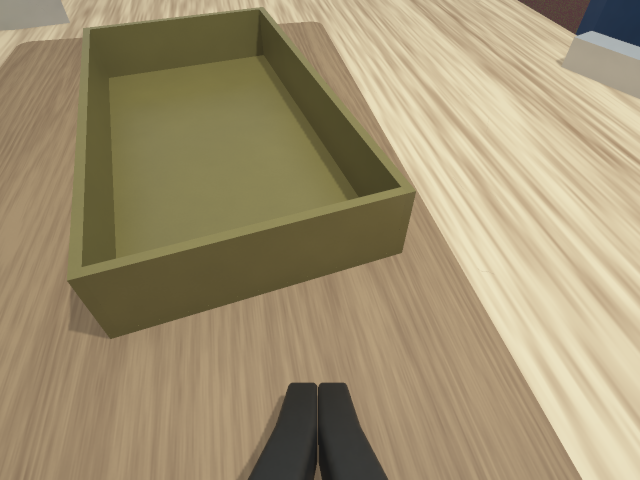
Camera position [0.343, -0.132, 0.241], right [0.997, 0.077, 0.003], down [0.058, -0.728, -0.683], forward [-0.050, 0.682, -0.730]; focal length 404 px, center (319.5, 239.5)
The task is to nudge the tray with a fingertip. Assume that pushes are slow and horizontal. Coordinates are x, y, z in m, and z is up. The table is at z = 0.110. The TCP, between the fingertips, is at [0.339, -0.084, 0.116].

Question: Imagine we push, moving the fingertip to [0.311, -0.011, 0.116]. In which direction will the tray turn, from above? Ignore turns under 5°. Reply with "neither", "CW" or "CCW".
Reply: neither

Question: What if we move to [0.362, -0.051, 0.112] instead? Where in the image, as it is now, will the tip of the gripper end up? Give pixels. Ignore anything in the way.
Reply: [386, 322]
